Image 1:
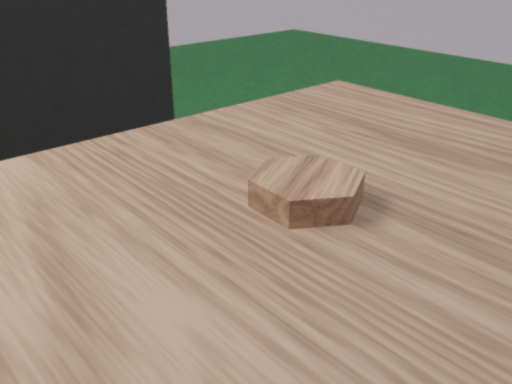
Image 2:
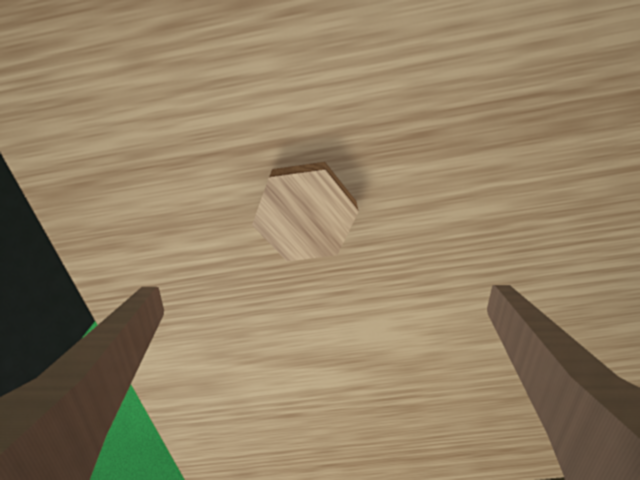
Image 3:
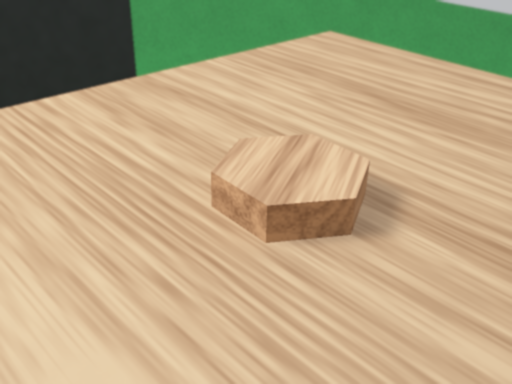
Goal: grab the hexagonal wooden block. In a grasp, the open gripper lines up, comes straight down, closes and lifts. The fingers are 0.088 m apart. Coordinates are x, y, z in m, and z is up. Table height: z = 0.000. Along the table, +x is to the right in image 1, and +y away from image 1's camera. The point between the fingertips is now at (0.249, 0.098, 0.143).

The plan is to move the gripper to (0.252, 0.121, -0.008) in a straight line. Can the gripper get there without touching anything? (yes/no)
no
